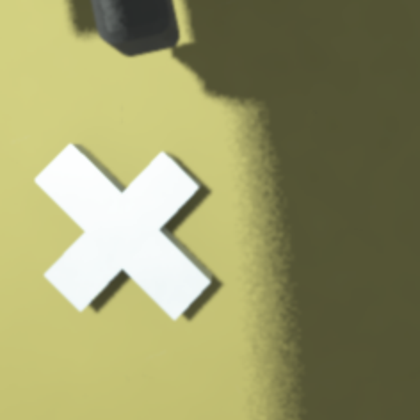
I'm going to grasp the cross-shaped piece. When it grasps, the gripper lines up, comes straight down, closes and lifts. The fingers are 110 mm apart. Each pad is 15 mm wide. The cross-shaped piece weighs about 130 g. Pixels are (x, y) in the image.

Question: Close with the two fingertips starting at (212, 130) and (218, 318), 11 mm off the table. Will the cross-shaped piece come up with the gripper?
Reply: No
